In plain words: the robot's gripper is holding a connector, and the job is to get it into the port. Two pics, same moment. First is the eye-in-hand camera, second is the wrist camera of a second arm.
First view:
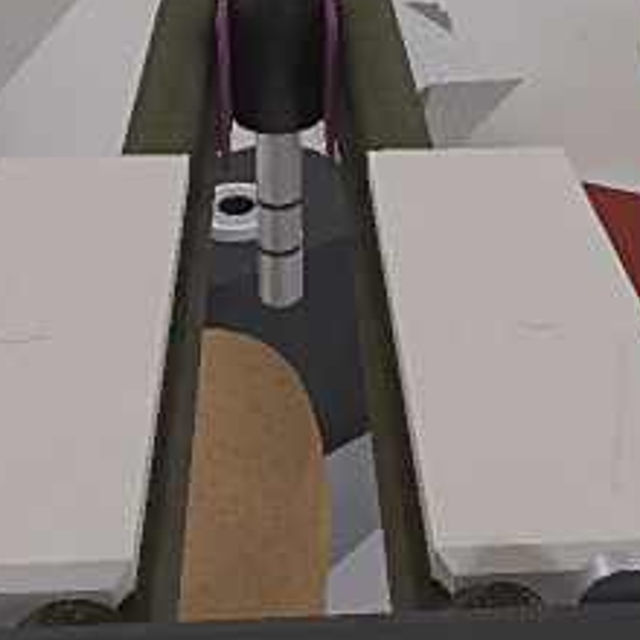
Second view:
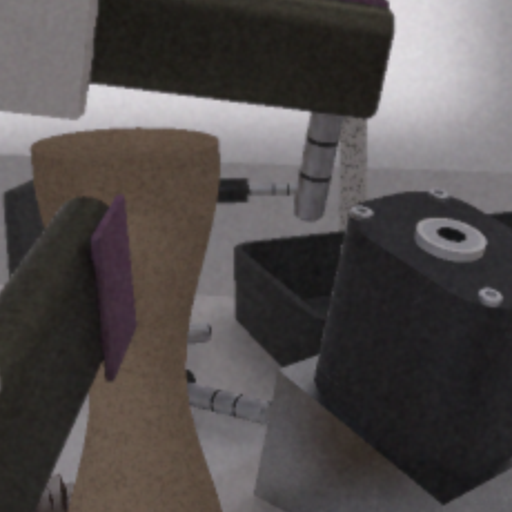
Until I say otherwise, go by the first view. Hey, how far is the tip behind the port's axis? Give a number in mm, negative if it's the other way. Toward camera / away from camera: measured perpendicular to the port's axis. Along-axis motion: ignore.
-33.4

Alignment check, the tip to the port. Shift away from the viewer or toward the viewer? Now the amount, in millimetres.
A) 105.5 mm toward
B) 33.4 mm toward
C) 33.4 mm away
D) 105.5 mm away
C

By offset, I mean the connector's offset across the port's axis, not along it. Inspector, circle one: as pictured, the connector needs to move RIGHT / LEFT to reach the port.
Left

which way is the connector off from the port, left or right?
right
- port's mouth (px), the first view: [236, 205]
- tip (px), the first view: [280, 297]
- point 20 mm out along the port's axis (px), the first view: [233, 102]
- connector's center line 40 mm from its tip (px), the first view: [276, 45]
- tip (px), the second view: [307, 216]
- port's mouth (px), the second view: [451, 234]
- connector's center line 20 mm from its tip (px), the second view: [325, 124]
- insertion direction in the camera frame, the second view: [-0.21, 0.89, 0.39]
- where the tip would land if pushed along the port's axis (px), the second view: [302, 237]
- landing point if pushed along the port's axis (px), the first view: [280, 324]

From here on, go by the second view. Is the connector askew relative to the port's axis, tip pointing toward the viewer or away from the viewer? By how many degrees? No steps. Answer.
0.0°
